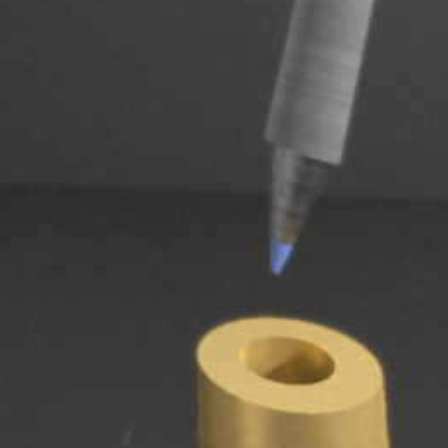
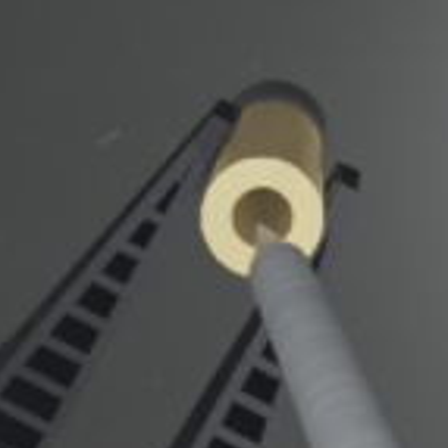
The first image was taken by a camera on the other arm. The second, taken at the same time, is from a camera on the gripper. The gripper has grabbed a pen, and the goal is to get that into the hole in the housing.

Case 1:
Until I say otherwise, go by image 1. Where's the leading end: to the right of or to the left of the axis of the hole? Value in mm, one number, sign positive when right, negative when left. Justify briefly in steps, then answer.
Leading end at (274, 271), hole at (286, 359)
Gap along the axis ≈ 8.9 mm
Pushed straight in, it lands at (278, 353)
Its miss has a component of 8.1 px left
Scale that way ≈ 8.67 px/mm
Offset = 8.1 / 8.67 = 0.9 mm
Answer: -0.9

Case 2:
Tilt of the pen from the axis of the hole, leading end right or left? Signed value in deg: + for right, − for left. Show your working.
Leading end at (274, 271)
20 mm back along its center line: (310, 108)
If it were straight, that would be at (266, 101)
The difference has a component of 43.4 px right
At about 7.96 px/mm, that's 43.4 / 7.96 = 5.5 mm
Its back end leans asin(5.5 / 20) = 16° that way, so its leading end points left
Answer: -16
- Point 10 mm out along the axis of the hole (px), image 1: (282, 265)
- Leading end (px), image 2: (259, 226)
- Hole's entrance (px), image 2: (262, 217)
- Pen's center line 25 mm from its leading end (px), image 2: (293, 304)
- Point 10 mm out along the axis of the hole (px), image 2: (259, 237)
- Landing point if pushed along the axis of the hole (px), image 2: (262, 209)

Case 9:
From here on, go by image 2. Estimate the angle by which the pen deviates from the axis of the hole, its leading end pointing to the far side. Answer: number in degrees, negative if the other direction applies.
-6
